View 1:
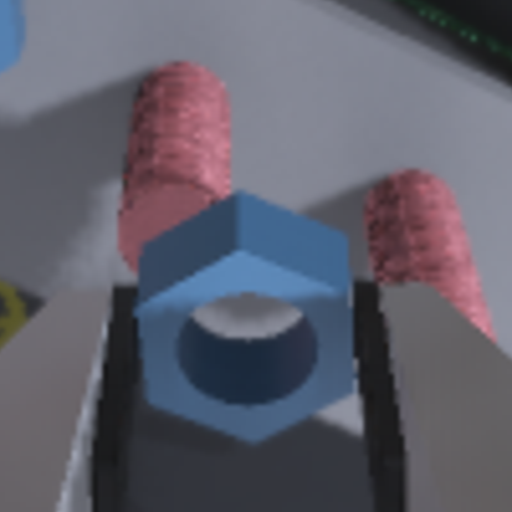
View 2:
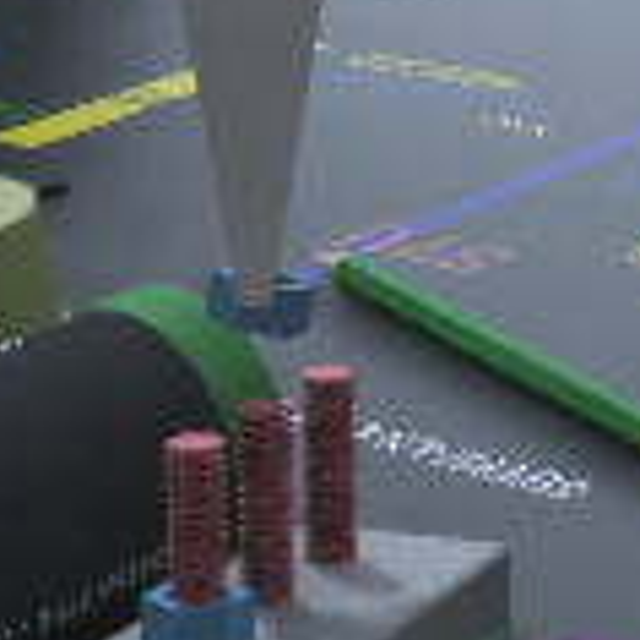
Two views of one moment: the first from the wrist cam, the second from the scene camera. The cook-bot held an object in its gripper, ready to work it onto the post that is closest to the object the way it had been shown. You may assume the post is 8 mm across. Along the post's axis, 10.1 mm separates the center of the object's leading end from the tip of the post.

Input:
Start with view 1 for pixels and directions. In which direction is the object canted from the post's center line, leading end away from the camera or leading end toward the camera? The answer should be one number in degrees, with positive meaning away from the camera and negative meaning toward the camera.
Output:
-11

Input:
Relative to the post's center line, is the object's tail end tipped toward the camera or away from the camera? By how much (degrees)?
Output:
Away, 11 degrees

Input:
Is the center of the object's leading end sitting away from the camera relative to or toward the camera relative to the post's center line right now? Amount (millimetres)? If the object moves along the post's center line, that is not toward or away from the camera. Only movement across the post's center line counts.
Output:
Toward, 1.2 mm

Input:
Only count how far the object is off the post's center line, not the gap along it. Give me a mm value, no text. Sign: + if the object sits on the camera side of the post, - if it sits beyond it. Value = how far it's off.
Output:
1.2
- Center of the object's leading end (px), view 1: (247,285)
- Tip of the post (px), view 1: (172,238)
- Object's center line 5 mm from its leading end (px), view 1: (247,332)
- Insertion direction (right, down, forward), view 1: [-0.01, -0.43, 0.90]
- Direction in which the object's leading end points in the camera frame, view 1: [-0.01, -0.59, 0.81]
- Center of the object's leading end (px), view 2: (256,325)
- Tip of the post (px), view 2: (265,405)
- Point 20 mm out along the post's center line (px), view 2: (263,260)
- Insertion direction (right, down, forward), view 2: [0.01, 1.00, 0.05]
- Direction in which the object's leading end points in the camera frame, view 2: [-0.18, 0.98, 0.04]
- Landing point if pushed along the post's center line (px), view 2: (257,397)
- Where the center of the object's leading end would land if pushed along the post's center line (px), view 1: (245,223)

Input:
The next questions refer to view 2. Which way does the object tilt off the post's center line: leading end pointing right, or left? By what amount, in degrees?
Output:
Left, 11 degrees

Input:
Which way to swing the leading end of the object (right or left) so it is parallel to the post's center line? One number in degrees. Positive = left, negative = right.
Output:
-11
